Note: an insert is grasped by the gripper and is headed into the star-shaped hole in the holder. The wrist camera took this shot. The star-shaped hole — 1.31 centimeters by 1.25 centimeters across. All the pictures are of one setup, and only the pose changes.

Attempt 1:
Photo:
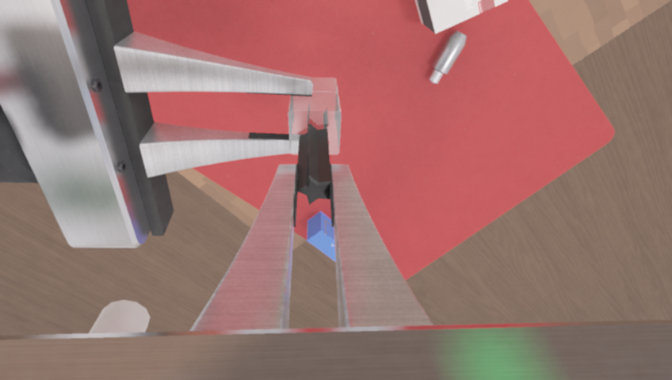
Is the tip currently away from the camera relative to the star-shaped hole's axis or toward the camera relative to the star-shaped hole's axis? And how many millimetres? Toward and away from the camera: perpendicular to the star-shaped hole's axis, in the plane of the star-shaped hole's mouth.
0.0 mm

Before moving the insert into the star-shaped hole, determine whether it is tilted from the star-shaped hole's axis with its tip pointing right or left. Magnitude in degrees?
0 deg

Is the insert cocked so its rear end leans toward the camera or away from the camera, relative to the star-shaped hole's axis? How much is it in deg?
0 deg
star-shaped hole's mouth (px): [314, 133]
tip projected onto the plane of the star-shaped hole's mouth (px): [314, 133]
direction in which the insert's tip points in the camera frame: [-0.05, -0.60, 0.80]

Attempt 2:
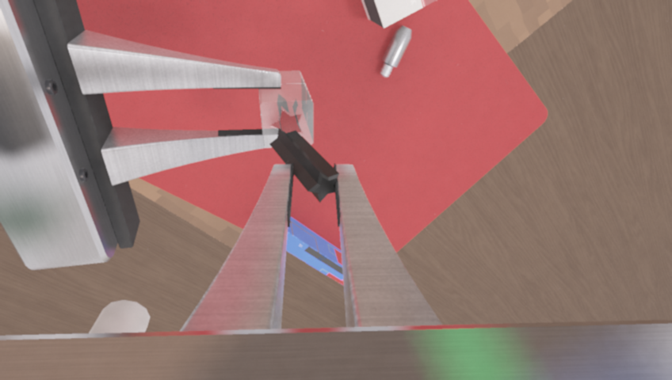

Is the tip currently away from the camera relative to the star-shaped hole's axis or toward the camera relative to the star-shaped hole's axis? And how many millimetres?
away, 3.1 mm

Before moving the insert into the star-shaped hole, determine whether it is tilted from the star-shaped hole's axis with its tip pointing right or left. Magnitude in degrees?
left, 16 deg
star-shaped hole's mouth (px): [288, 124]
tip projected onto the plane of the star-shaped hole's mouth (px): [282, 132]
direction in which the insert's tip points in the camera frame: [-0.47, -0.51, 0.72]

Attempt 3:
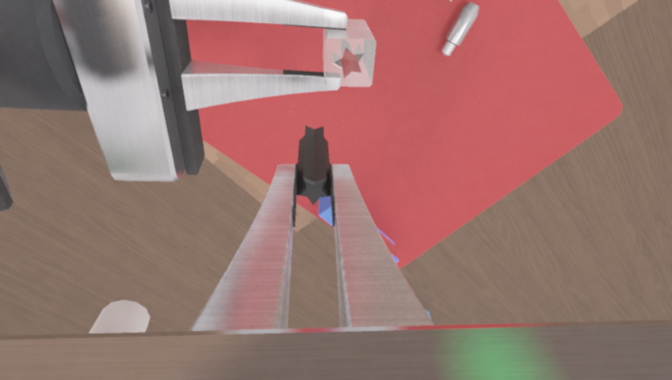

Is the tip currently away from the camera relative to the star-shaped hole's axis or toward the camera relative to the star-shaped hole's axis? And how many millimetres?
away, 19.5 mm

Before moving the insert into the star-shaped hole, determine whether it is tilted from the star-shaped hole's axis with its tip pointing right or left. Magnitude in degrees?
0 deg

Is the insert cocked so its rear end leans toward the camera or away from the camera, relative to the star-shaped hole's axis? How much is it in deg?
0 deg
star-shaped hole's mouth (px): [349, 63]
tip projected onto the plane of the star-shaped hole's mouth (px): [313, 110]
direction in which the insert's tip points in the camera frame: [-0.05, -0.60, 0.80]

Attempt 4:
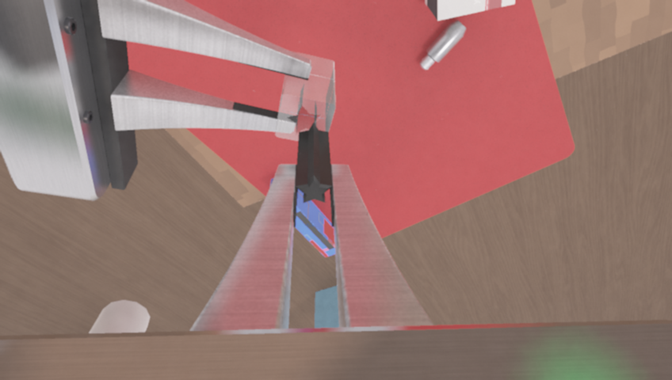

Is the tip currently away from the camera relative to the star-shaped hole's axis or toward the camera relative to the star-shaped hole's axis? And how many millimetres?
away, 5.9 mm

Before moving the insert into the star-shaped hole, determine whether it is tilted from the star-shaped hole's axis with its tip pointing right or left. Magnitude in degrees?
left, 1 deg

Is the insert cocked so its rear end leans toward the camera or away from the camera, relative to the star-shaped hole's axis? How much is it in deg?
toward, 7 deg
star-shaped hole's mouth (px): [304, 121]
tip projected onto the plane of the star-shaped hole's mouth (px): [313, 134]
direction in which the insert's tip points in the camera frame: [-0.05, -0.60, 0.80]

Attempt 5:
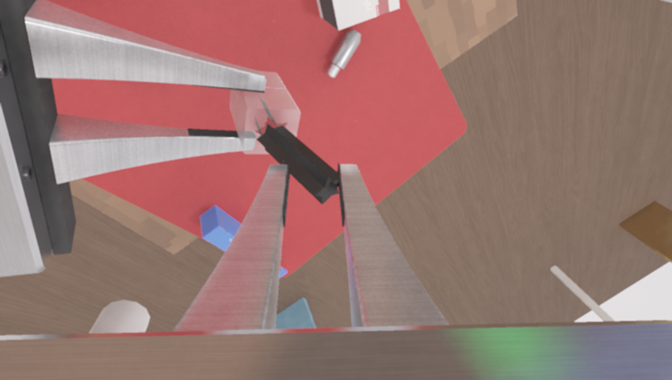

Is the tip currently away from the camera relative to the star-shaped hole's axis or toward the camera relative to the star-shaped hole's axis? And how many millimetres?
toward, 1.2 mm

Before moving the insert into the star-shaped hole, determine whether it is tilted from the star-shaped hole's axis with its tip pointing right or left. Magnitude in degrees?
left, 17 deg

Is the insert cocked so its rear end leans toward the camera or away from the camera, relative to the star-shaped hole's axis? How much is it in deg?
away, 10 deg
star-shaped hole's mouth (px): [271, 132]
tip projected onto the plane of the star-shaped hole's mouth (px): [267, 131]
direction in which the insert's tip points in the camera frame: [-0.64, -0.57, 0.52]

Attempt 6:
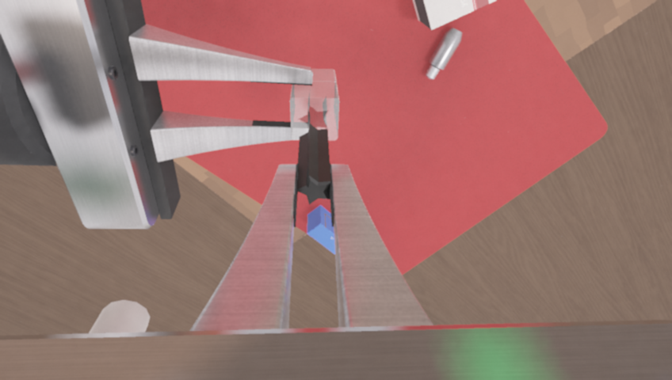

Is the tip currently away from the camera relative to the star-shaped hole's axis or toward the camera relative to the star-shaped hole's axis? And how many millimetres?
away, 0.1 mm

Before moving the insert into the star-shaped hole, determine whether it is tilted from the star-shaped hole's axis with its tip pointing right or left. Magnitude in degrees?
0 deg

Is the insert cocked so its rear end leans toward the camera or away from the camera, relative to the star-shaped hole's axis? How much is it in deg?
0 deg
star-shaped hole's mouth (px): [314, 119]
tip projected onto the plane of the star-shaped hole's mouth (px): [314, 120]
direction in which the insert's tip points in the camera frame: [-0.04, -0.59, 0.80]

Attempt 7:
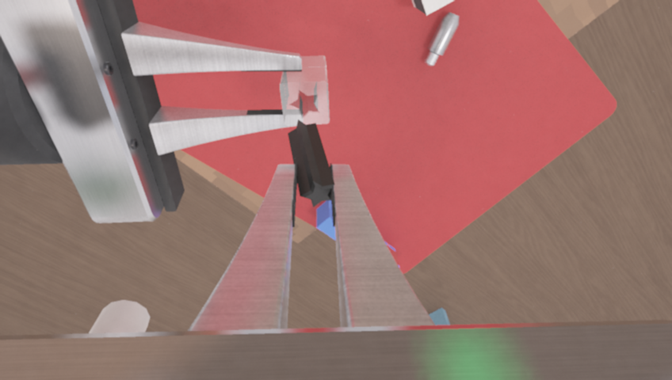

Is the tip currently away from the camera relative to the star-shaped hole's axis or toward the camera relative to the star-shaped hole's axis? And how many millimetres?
away, 1.6 mm

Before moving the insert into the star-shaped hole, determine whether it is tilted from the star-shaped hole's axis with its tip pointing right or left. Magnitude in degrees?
left, 10 deg

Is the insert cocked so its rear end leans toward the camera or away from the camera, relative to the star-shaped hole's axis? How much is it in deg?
away, 6 deg
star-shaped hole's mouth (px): [305, 104]
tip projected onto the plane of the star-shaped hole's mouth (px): [304, 107]
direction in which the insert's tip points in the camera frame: [-0.20, -0.67, 0.71]

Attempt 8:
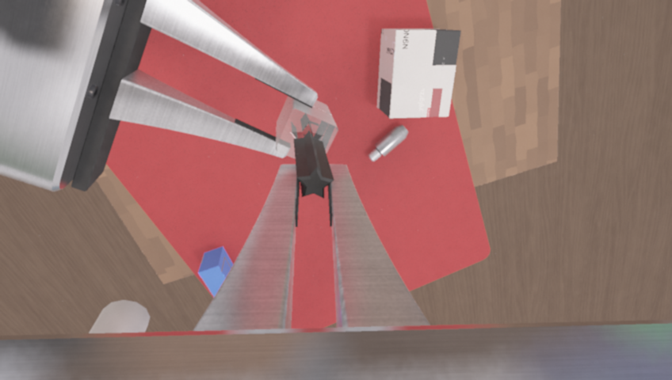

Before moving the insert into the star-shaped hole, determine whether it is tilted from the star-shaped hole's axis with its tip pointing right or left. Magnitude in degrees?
0 deg

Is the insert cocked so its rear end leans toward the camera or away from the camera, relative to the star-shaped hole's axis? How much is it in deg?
0 deg
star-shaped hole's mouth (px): [306, 139]
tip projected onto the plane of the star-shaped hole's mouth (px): [306, 139]
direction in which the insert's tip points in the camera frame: [-0.13, -0.46, 0.88]
